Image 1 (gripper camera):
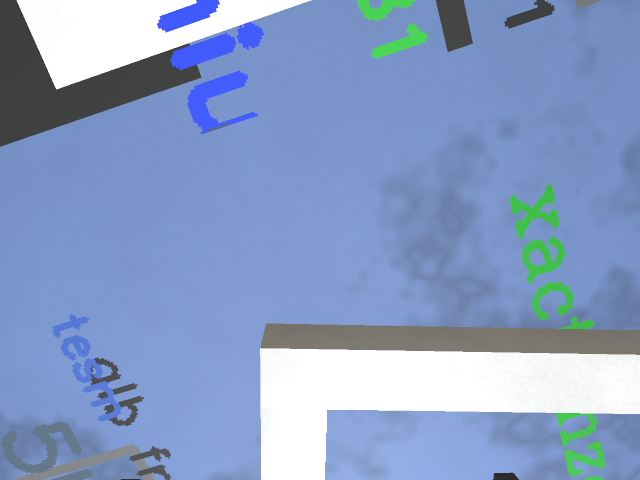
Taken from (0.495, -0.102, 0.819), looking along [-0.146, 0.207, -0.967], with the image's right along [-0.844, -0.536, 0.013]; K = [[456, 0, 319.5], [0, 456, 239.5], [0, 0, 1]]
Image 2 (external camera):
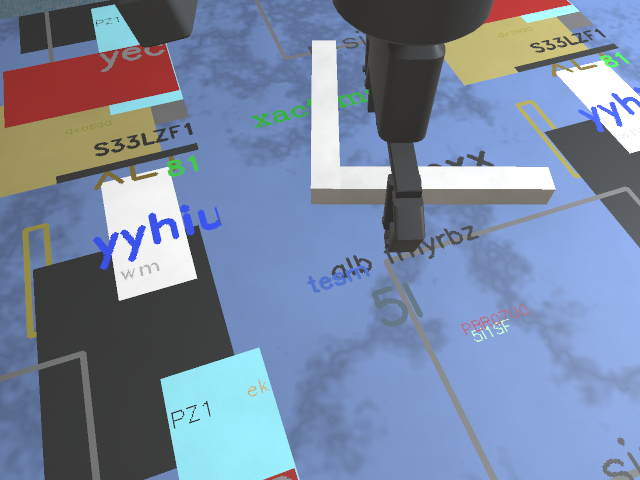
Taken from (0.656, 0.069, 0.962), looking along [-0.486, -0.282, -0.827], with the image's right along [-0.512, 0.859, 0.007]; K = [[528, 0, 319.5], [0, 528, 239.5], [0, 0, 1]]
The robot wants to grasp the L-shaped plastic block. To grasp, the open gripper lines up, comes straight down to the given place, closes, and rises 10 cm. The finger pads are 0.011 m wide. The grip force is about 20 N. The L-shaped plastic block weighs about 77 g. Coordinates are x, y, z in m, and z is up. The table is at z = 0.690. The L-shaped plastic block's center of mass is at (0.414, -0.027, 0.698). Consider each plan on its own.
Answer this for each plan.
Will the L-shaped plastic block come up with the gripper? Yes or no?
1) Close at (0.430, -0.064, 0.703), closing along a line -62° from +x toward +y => Yes
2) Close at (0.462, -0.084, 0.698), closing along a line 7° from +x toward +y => No
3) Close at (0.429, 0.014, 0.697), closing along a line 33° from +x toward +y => Yes
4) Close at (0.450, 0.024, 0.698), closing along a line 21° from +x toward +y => Yes
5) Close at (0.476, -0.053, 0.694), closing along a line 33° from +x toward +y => No
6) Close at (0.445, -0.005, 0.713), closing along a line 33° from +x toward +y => No
